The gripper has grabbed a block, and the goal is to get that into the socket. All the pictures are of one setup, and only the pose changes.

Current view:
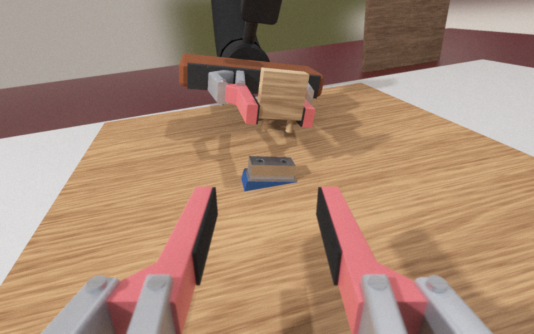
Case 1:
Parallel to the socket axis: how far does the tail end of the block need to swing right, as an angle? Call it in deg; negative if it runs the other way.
0

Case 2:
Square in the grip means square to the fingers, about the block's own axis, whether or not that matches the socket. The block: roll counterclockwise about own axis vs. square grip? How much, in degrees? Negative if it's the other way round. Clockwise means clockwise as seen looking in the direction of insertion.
0

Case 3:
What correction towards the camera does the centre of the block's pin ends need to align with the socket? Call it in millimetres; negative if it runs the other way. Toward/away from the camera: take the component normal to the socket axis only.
0.0

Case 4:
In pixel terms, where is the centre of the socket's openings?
[272, 160]

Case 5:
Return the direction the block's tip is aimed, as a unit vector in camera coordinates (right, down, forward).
[-0.12, 0.89, 0.44]

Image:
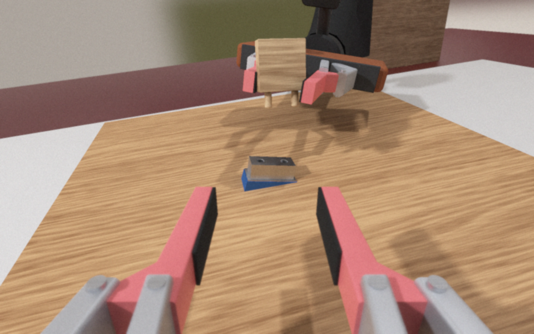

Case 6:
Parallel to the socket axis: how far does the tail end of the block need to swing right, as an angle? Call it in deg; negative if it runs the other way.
10

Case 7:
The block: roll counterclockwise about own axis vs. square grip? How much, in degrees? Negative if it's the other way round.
28

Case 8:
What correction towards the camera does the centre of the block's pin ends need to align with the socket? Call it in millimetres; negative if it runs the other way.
-6.2

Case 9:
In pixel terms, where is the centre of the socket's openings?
[272, 160]

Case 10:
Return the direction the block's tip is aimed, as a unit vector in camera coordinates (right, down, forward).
[0.04, 0.96, 0.28]
